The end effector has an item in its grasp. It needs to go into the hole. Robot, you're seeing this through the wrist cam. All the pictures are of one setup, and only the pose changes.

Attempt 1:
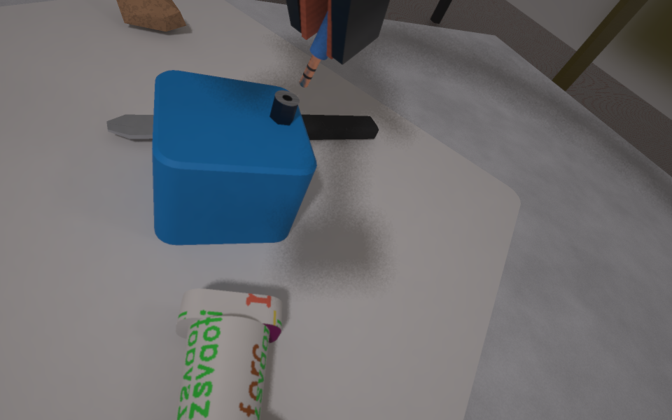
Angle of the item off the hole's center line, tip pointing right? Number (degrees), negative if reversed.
-8
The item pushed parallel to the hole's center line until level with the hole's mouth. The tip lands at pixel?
[297, 101]

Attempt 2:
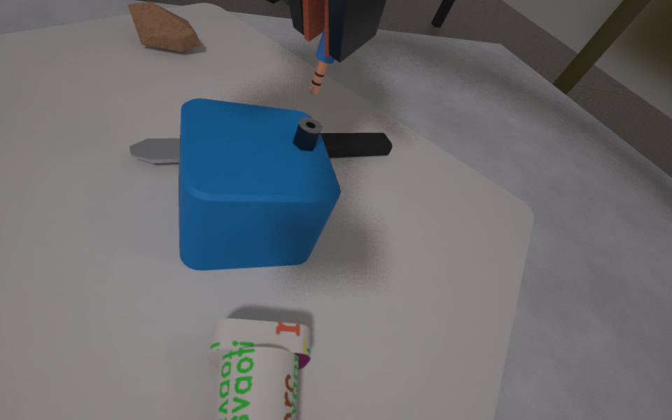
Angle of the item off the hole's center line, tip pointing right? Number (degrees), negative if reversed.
-1
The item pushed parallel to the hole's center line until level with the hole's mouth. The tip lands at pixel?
[304, 118]

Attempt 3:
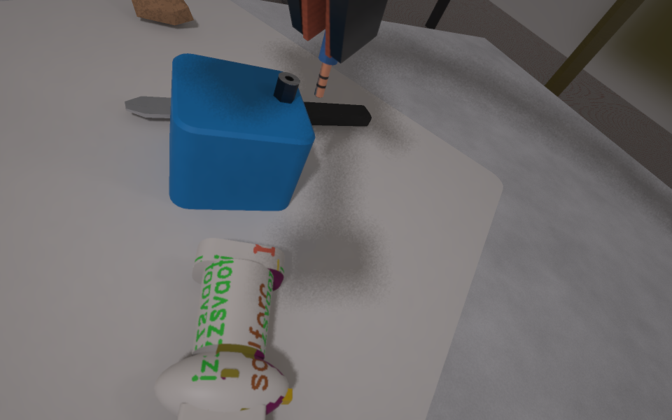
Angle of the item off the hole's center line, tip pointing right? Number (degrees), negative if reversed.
5
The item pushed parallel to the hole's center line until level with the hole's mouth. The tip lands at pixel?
[309, 120]

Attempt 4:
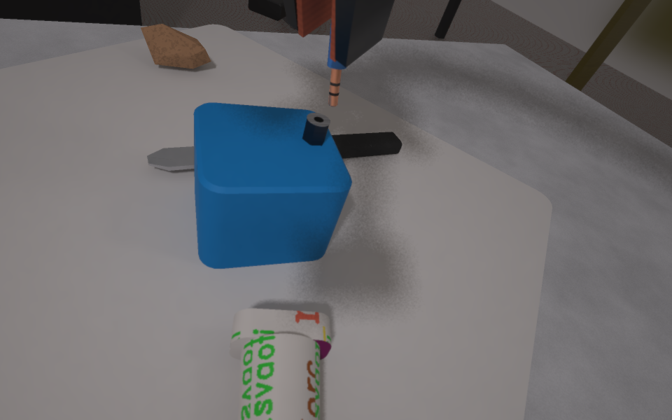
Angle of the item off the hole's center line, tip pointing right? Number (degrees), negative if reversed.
9
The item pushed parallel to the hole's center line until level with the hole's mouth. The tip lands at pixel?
[325, 131]

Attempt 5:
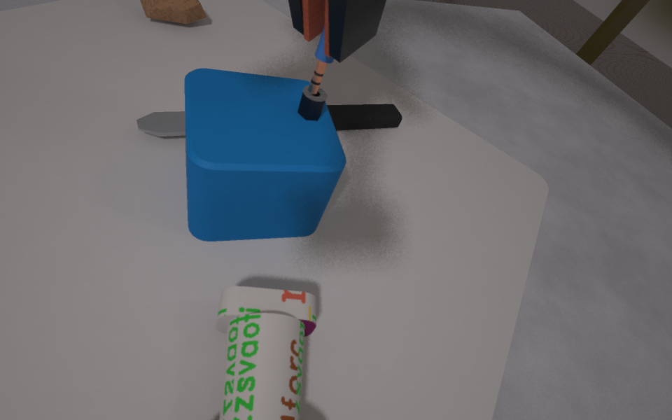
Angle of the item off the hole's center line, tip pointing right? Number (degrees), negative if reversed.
-3
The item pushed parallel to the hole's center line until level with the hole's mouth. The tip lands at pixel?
[310, 96]

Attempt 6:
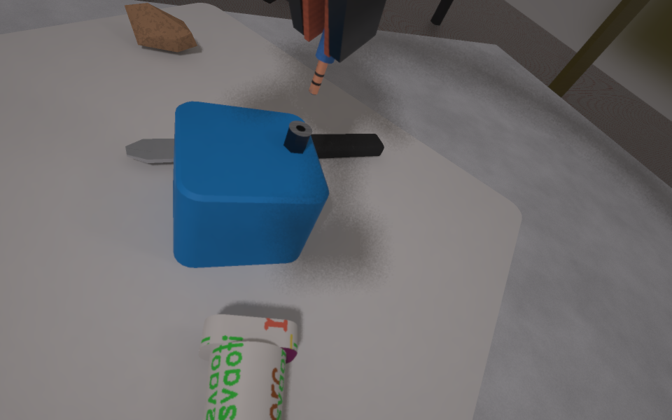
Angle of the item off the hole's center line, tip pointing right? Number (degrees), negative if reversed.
0
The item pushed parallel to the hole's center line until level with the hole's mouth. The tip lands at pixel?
[300, 128]

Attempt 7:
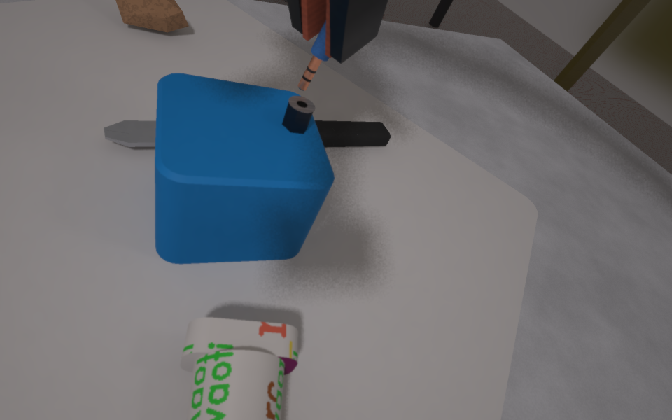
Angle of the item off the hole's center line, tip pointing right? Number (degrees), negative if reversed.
-9
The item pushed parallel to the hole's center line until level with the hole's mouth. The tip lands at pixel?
[300, 90]

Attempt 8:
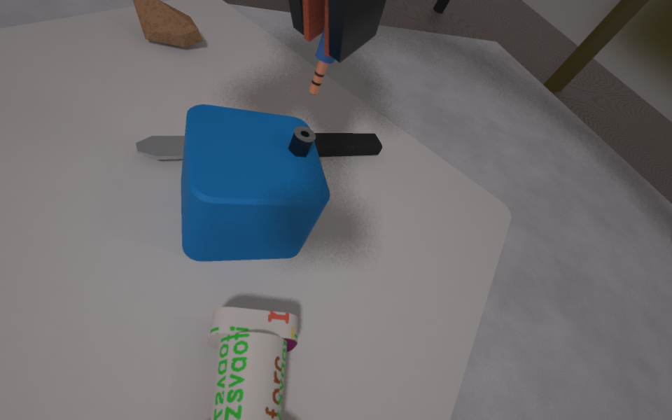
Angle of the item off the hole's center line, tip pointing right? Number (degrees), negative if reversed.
2
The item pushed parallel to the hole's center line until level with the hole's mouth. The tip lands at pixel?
[295, 138]
